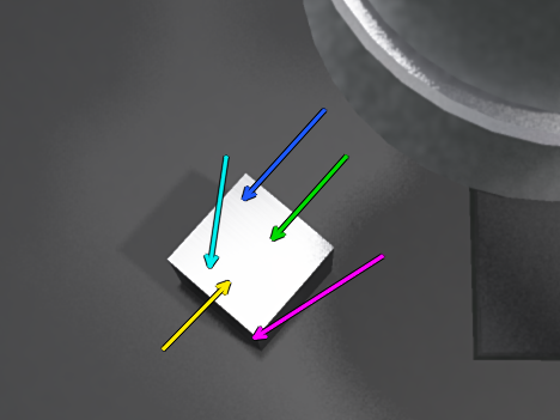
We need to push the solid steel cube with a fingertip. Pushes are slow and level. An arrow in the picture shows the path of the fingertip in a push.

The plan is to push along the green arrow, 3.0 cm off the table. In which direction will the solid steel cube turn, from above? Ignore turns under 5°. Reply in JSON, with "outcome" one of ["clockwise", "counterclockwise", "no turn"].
{"outcome": "no turn"}
